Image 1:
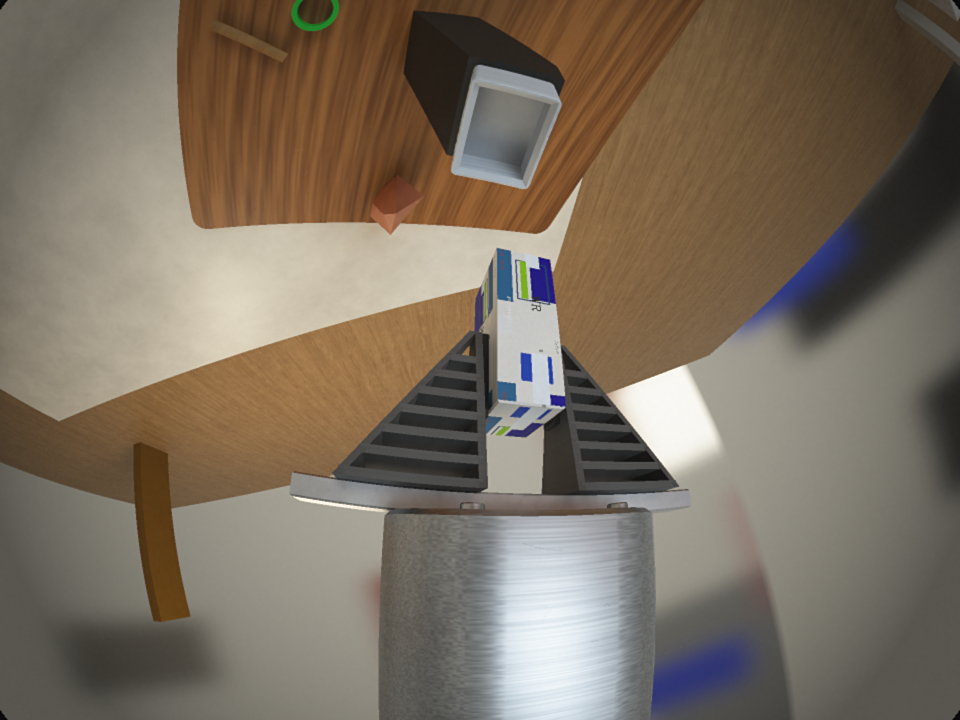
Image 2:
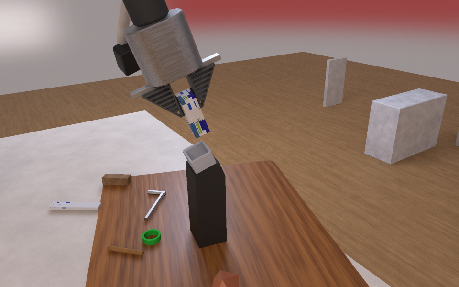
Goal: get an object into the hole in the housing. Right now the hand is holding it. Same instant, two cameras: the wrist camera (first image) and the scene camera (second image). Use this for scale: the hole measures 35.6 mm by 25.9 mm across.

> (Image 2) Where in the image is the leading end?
(200, 131)

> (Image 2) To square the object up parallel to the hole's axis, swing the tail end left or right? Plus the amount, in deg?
left, 1 deg

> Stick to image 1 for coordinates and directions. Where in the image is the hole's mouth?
(502, 137)

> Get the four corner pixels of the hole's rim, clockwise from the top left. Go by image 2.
(184, 150), (200, 141), (208, 151), (191, 160)

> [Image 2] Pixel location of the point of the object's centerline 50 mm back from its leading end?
(185, 96)

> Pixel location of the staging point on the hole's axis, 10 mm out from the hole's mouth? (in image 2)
(193, 144)

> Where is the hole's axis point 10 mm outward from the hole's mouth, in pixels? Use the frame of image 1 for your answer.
(503, 149)

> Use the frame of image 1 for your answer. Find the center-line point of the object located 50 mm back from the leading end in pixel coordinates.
(514, 412)

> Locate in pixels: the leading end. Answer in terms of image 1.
(510, 279)

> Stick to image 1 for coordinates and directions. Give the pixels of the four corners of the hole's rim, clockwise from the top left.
(479, 87), (551, 106), (522, 182), (459, 169)

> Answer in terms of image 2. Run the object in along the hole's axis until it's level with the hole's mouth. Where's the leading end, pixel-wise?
(211, 156)

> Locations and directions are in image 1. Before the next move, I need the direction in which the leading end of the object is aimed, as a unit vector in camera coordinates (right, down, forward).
[0.02, -0.88, 0.47]

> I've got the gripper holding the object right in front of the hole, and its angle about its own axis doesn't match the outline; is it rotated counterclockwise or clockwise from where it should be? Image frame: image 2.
It's rotated 2° clockwise from where it should be.

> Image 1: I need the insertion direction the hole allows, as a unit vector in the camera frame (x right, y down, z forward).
[0.04, -0.87, 0.50]

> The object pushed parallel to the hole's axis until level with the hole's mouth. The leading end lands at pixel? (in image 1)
(508, 211)

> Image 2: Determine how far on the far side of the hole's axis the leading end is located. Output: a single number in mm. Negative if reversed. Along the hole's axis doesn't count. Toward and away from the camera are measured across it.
-32.1

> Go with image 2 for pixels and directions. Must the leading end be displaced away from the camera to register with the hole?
yes

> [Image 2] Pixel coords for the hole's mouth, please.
(196, 150)

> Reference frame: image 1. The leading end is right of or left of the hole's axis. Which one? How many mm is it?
right, 1.3 mm

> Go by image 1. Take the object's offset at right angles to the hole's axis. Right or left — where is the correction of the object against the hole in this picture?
Left
